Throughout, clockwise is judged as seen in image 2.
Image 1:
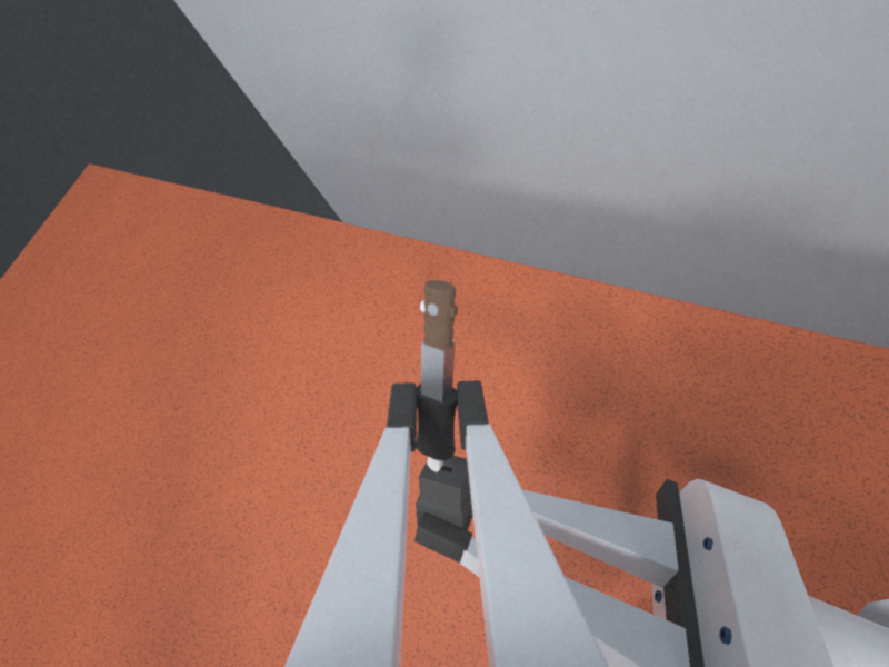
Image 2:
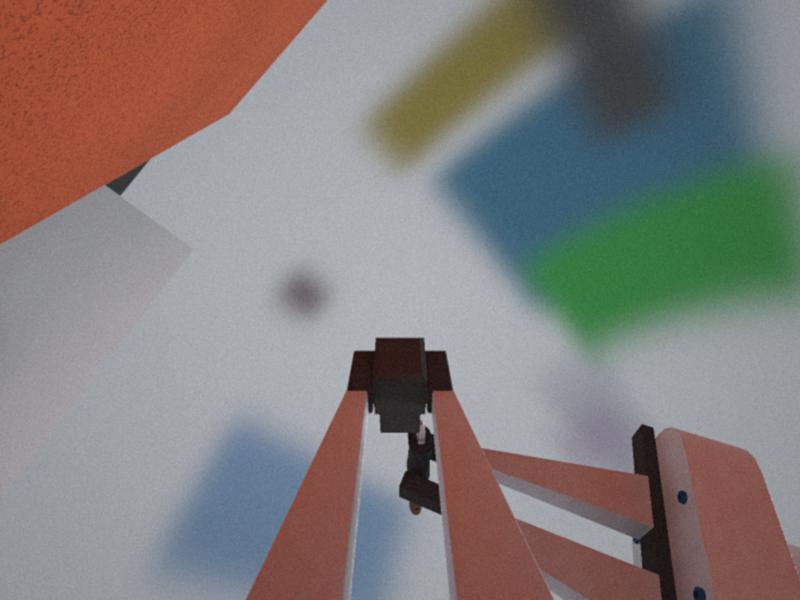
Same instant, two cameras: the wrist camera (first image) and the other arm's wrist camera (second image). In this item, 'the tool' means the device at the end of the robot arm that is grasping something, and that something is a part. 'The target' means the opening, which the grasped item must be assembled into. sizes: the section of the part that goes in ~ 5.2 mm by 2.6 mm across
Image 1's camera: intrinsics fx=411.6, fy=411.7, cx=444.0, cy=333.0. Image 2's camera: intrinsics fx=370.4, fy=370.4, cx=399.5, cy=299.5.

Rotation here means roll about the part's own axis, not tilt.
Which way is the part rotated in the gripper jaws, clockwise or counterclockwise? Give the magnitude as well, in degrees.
Counterclockwise, 31°
